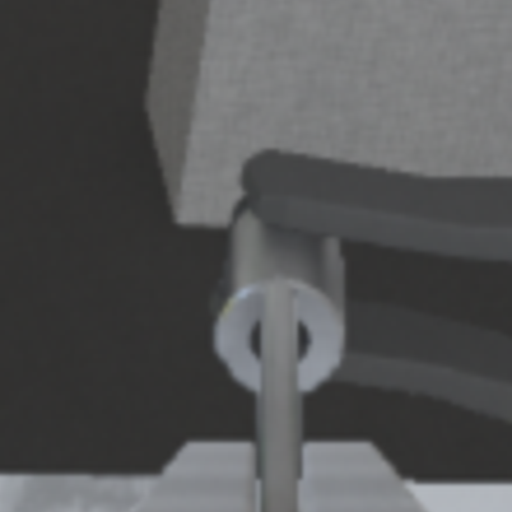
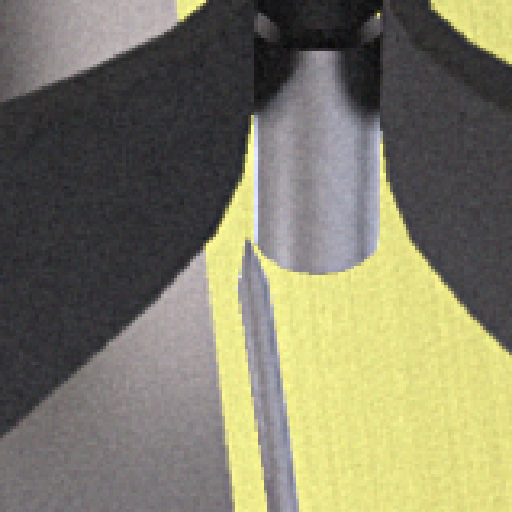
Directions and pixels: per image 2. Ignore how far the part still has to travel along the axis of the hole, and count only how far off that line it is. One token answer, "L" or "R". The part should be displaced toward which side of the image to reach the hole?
R
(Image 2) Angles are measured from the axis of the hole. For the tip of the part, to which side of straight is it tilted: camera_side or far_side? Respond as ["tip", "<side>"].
["tip", "far_side"]
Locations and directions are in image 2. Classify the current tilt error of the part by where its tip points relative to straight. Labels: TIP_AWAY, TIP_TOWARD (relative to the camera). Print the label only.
TIP_AWAY
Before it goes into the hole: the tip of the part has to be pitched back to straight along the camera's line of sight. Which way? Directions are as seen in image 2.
Toward the lens
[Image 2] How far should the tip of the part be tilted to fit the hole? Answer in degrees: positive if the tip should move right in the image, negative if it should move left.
+7°
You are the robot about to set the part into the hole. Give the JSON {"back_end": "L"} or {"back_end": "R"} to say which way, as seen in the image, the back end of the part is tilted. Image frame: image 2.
{"back_end": "R"}
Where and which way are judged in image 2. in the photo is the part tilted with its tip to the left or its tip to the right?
left
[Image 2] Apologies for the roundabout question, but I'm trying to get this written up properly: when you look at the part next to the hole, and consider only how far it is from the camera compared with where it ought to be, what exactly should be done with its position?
Move it closer to the camera
